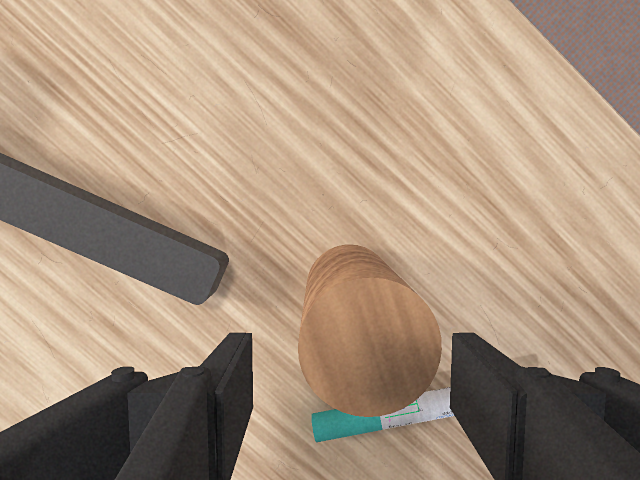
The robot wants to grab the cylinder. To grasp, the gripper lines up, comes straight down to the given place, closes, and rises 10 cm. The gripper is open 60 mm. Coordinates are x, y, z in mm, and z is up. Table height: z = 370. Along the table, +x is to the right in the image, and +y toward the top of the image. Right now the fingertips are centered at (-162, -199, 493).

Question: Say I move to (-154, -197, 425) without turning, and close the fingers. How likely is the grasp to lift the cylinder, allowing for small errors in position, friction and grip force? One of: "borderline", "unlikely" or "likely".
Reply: likely

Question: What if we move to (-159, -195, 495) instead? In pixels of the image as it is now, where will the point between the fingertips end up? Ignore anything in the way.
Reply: (360, 361)

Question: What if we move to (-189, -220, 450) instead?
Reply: (277, 376)

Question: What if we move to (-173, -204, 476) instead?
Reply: (315, 364)
